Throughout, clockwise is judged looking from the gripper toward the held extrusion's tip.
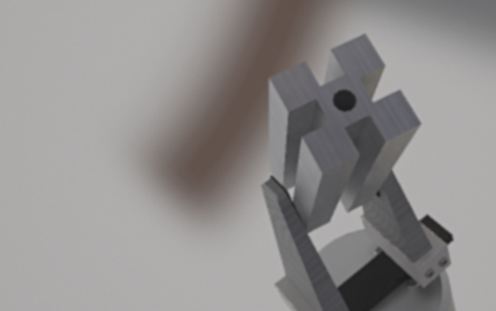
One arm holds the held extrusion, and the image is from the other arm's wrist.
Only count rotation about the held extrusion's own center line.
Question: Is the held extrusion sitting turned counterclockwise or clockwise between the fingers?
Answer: counterclockwise
